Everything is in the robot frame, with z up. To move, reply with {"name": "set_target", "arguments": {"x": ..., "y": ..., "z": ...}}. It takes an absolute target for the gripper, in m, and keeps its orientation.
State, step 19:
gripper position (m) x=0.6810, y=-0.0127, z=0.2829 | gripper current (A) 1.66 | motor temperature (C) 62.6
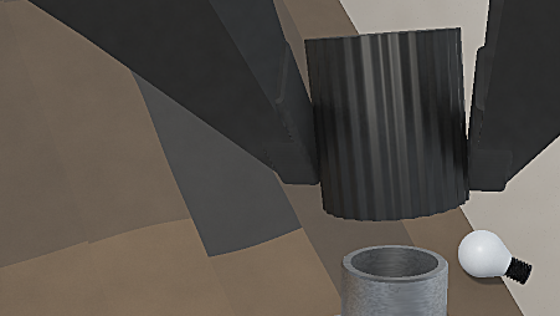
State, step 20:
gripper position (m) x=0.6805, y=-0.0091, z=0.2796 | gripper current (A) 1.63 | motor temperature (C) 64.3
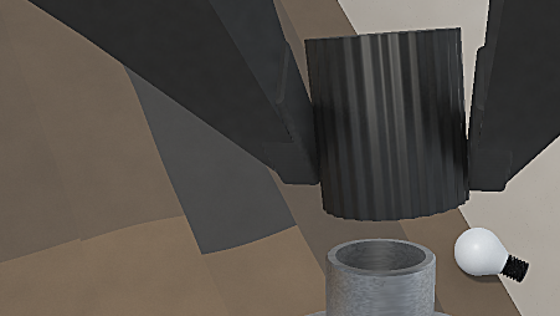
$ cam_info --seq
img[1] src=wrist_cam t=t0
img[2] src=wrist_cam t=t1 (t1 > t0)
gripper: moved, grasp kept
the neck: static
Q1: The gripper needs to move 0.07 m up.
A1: {"name": "set_target", "arguments": {"x": 0.6805, "y": -0.0091, "z": 0.3496}}
